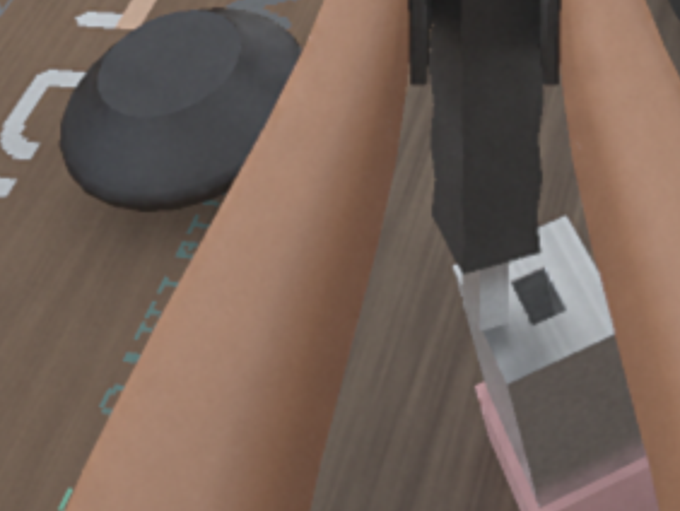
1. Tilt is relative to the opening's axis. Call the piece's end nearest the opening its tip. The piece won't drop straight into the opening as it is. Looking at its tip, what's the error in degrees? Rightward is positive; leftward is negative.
-11°
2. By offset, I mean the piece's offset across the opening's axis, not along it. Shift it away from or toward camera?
Away
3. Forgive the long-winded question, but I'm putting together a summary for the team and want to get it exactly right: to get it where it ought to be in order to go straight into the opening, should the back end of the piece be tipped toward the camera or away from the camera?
Toward
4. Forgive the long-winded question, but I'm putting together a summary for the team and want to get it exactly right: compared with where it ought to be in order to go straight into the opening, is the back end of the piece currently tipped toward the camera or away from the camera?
Away
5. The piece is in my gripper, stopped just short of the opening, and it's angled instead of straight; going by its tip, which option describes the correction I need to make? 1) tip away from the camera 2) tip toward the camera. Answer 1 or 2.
1
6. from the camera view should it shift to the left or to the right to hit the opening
to the right
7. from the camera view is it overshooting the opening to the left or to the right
to the left
